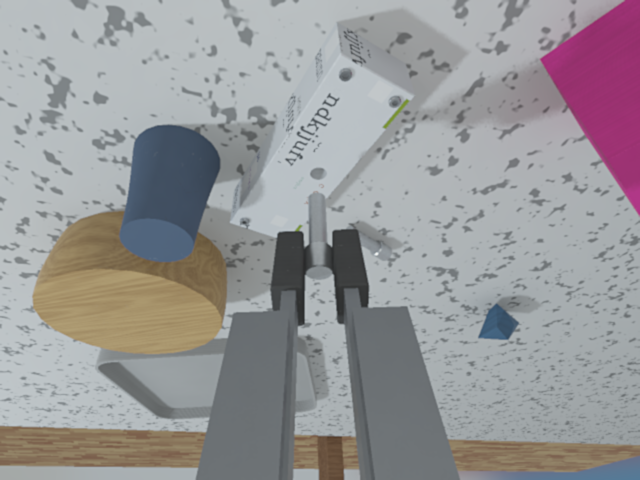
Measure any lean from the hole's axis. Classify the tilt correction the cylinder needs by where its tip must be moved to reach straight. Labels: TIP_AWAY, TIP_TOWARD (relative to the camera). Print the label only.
TIP_AWAY
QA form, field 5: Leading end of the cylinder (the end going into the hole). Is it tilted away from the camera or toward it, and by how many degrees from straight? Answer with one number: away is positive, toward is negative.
-2.6°
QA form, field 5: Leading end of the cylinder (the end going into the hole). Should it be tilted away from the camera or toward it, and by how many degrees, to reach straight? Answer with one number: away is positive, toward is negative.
2.6°
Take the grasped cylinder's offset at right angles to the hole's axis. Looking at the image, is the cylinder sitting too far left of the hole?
Yes
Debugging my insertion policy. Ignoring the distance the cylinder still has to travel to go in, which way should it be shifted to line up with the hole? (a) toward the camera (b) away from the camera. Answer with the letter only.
b
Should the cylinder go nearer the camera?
No
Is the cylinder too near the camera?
Yes
